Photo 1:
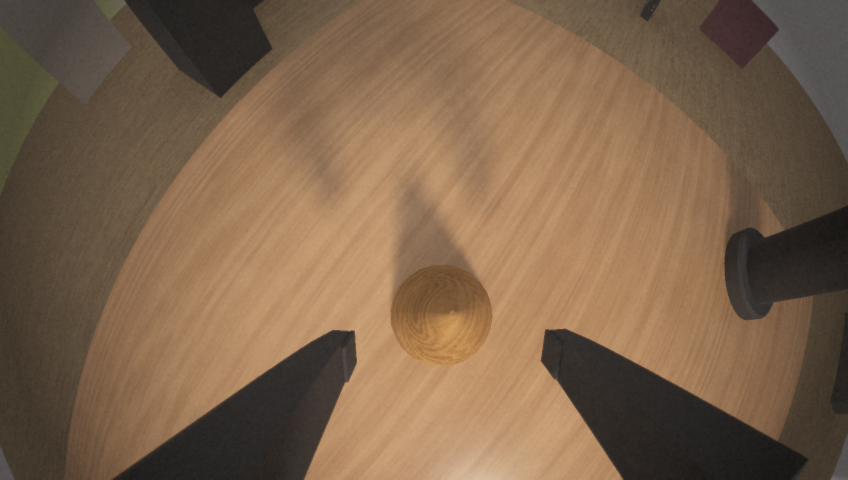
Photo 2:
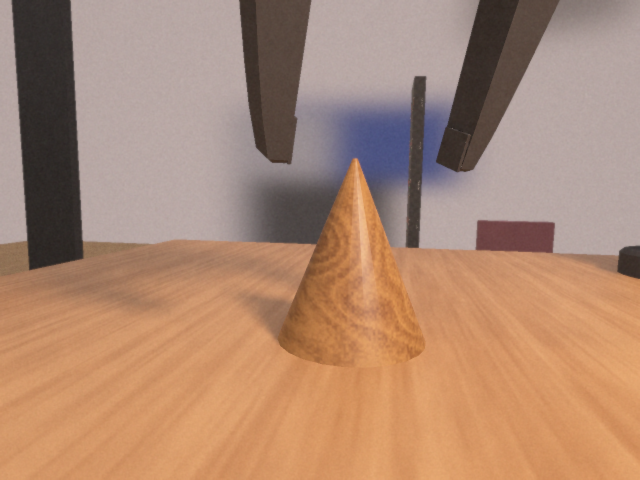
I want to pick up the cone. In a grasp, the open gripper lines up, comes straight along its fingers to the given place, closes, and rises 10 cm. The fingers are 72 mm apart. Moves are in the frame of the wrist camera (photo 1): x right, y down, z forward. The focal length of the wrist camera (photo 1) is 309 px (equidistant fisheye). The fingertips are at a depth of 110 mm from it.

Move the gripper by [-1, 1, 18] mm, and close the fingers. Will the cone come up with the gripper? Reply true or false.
false

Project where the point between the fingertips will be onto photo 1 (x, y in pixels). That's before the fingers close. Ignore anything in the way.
[444, 337]

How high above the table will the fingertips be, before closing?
55 mm

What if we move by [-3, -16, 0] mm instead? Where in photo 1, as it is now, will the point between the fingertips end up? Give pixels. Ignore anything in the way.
[443, 309]

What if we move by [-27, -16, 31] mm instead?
[387, 292]
